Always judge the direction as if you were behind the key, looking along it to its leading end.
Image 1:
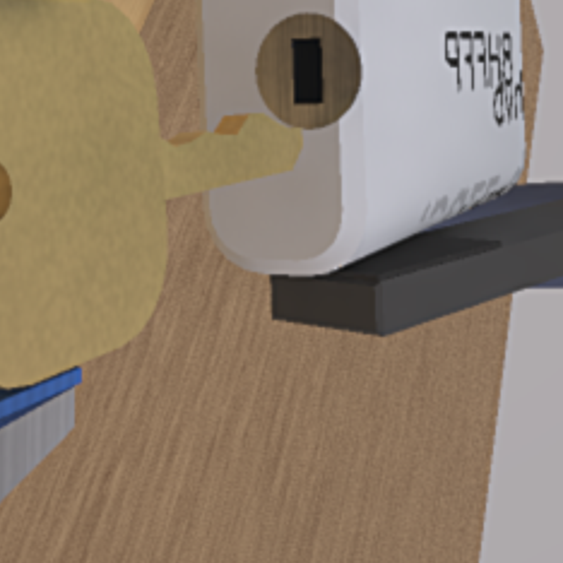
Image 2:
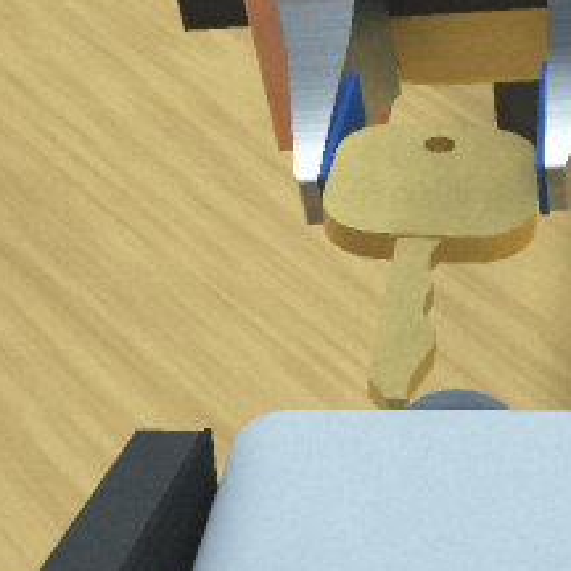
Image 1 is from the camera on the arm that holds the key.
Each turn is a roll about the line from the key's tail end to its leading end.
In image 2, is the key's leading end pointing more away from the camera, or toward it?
Toward
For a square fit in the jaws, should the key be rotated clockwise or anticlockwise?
Clockwise
